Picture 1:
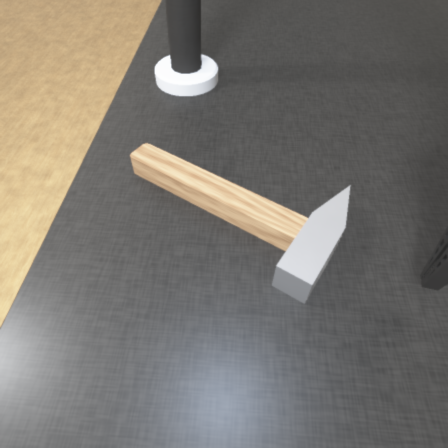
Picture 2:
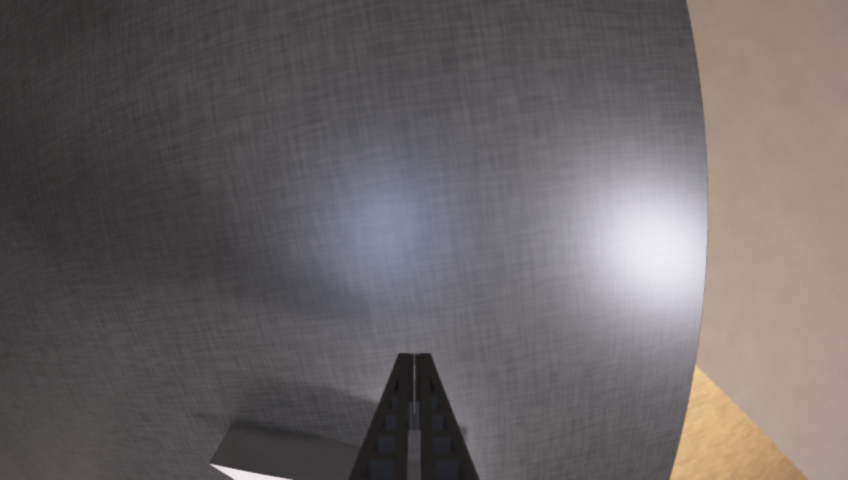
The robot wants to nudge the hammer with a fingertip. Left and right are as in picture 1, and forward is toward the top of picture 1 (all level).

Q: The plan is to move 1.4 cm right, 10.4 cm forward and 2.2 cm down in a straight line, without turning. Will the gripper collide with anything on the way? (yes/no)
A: no
